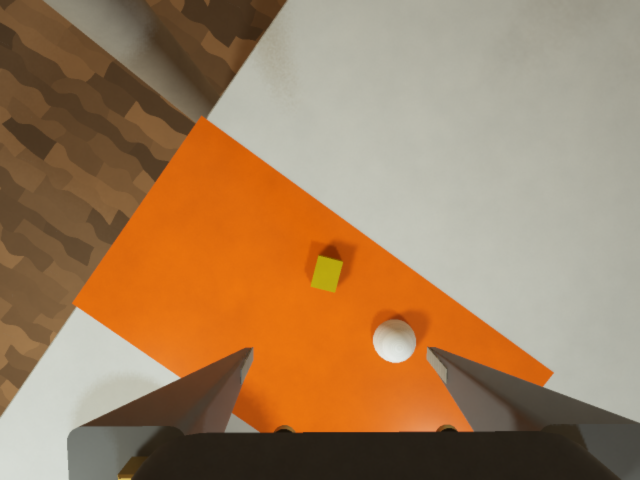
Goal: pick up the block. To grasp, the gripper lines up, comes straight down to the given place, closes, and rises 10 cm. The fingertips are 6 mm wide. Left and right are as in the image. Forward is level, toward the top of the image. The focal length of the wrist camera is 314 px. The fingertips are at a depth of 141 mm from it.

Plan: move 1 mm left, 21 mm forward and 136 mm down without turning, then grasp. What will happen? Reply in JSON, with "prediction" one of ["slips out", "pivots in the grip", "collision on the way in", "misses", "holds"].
{"prediction": "holds"}
